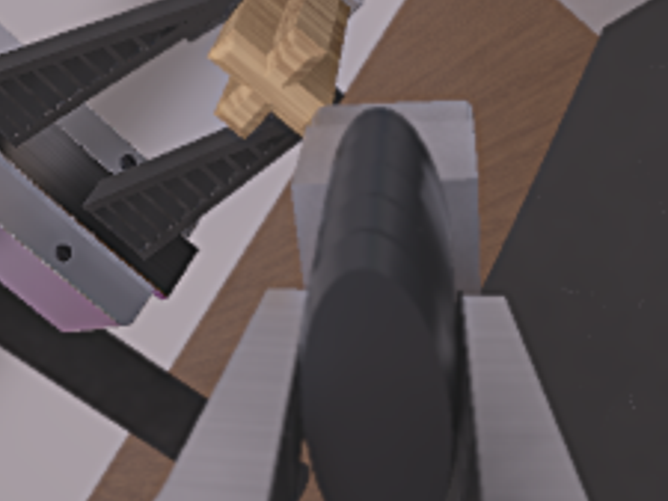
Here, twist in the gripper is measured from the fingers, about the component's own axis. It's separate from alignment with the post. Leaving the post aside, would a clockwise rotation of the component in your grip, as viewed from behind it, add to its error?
No

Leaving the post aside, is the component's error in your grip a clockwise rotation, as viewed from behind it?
No

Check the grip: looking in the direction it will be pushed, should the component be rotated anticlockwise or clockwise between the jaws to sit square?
It should be rotated clockwise between the jaws.

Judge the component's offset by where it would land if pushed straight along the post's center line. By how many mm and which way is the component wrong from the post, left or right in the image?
23.7 mm right

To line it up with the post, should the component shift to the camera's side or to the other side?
the camera's side

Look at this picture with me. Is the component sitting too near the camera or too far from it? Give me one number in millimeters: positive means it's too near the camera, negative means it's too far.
-10.9 mm

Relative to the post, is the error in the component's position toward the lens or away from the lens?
Away from the lens
